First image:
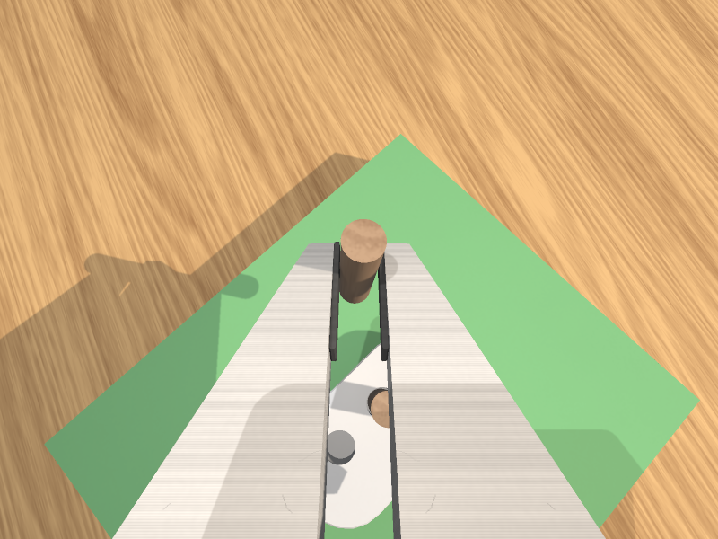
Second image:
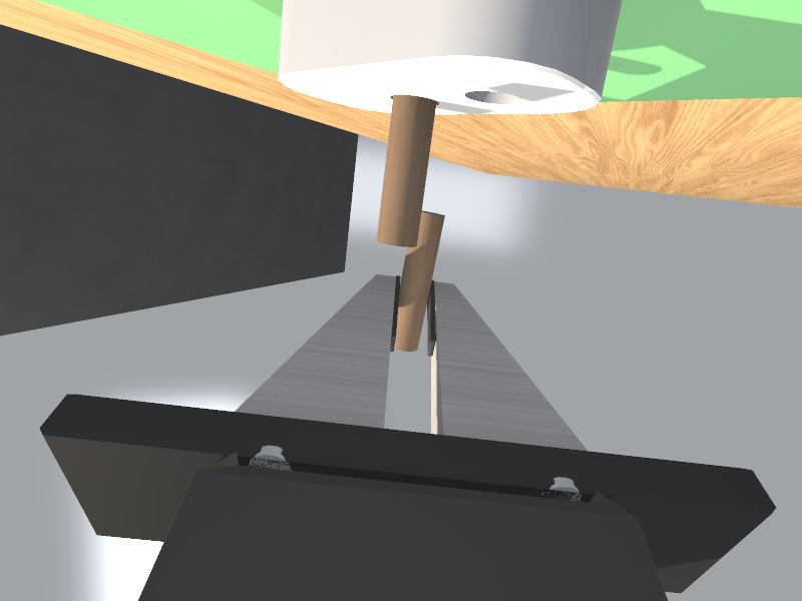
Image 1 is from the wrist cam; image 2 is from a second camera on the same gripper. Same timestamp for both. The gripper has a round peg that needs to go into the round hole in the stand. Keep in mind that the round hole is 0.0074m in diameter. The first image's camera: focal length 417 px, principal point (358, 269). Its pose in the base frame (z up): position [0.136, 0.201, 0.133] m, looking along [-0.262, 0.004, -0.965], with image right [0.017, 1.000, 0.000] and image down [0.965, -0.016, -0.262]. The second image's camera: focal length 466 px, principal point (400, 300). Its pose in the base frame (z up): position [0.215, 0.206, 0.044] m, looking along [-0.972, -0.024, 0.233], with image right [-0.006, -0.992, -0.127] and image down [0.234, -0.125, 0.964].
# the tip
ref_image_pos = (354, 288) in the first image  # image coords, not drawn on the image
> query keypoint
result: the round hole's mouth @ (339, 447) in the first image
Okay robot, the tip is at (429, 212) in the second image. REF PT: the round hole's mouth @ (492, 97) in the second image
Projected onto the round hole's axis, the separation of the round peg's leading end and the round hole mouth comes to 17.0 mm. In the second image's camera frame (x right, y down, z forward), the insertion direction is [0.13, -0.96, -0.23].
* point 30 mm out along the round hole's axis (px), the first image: (330, 475)
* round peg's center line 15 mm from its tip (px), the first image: (358, 268)
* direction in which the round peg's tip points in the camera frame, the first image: [-0.05, 0.27, 0.96]
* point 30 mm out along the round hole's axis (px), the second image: (456, 318)
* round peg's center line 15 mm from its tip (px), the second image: (415, 282)
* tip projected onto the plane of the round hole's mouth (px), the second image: (441, 126)
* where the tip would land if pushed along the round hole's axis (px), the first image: (355, 303)
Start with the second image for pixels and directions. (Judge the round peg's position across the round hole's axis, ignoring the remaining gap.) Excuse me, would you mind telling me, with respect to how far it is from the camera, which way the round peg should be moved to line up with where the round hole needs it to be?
Nearer the camera
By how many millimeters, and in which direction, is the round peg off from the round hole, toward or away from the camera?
32.6 mm away from the camera
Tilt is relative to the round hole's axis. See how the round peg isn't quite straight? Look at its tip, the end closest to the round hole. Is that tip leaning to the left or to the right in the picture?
Right
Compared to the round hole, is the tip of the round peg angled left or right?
Right.
